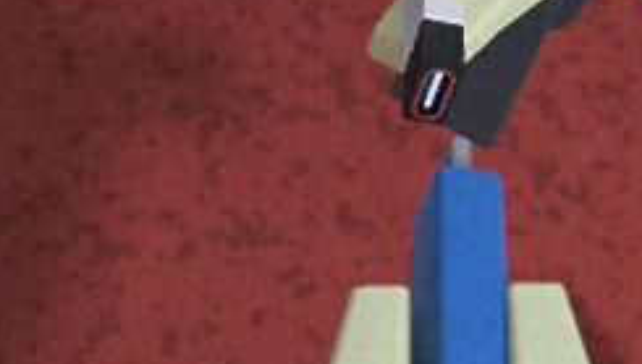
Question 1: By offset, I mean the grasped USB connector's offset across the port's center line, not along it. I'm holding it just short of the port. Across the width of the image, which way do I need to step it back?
To the left.
